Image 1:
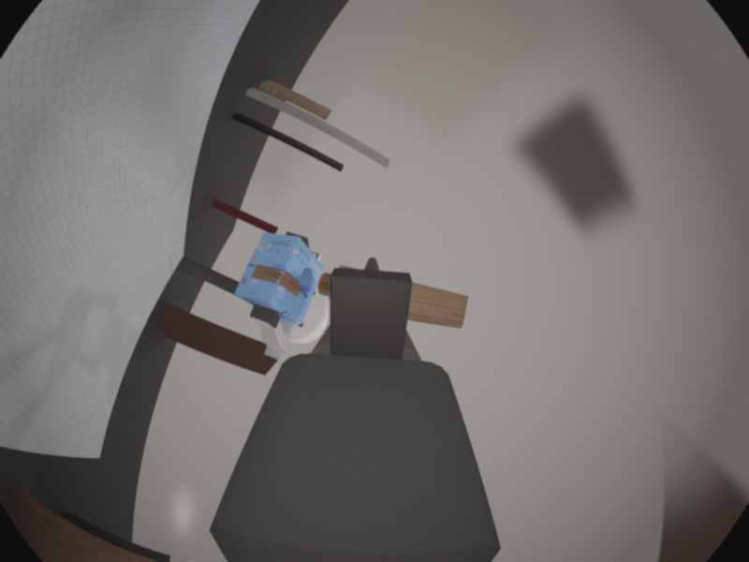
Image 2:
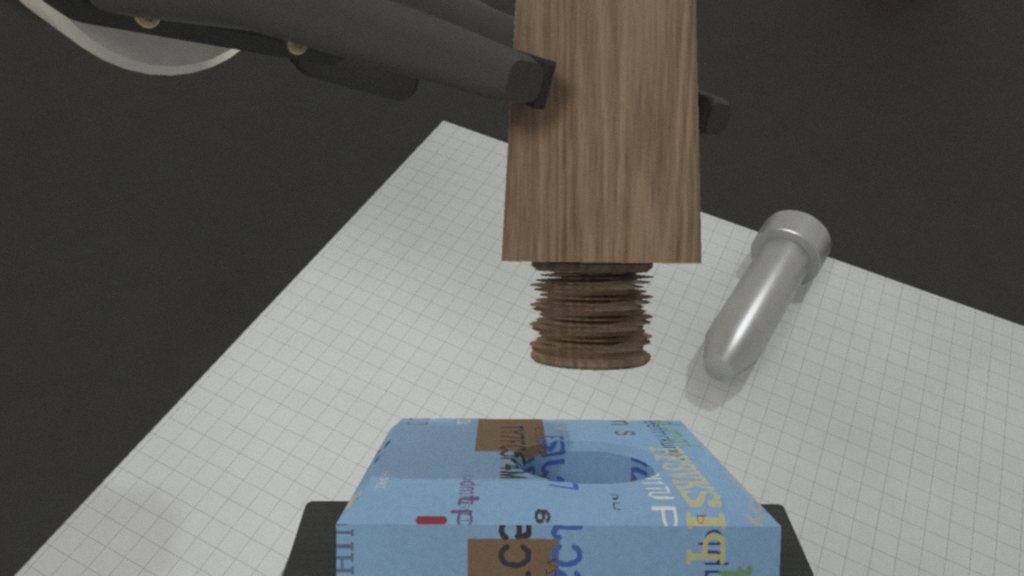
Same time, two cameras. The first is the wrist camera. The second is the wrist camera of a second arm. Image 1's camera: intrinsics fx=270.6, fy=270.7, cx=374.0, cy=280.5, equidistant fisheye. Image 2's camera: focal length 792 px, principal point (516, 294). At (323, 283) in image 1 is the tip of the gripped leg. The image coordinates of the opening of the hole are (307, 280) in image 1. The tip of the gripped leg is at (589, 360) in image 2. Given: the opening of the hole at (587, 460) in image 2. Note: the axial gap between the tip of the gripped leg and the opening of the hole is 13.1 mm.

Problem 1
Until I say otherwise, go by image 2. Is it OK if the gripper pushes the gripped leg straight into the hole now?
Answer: Yes. It's lined up and straight, so slide it straight in.
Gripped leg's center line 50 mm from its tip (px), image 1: (394, 298)
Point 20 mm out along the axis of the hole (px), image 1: (332, 285)
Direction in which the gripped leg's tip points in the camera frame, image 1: [-0.93, -0.18, 0.31]
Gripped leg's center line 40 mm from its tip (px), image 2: (596, 42)
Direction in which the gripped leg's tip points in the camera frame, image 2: [-0.01, 1.00, 0.08]
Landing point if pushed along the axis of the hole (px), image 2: (587, 460)
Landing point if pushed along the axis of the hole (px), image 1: (307, 280)
